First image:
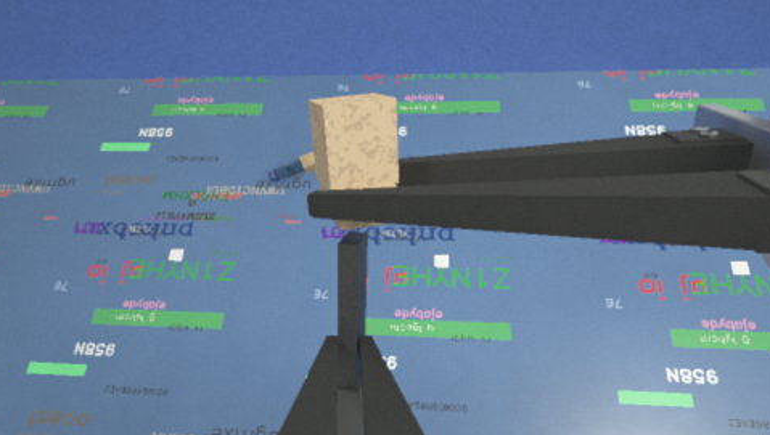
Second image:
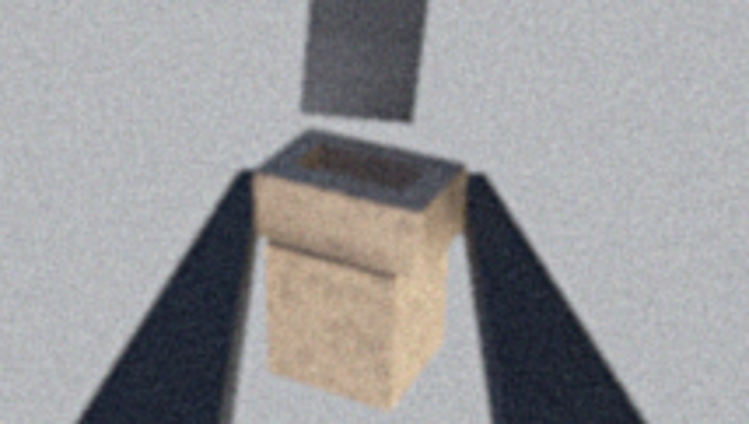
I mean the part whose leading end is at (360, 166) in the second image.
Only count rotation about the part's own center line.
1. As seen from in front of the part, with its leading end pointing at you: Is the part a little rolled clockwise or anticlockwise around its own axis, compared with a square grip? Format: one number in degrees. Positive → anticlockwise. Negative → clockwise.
-27
